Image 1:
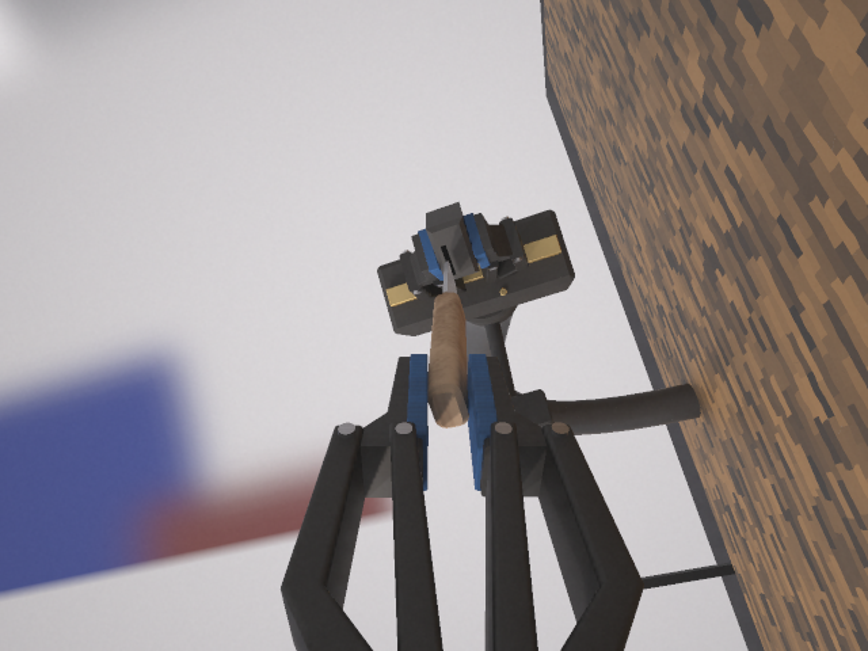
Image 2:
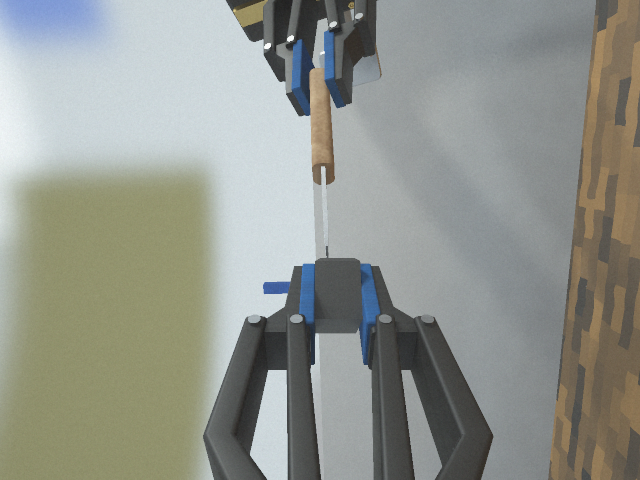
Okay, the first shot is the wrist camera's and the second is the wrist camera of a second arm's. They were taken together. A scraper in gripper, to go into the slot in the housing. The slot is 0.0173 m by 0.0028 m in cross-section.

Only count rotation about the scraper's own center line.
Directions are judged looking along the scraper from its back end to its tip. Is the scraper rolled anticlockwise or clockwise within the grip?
anticlockwise
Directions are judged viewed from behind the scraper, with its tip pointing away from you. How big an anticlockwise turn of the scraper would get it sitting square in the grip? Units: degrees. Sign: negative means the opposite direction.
-17
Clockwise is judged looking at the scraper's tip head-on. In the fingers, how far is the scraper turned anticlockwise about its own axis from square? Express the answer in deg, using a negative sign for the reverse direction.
-17
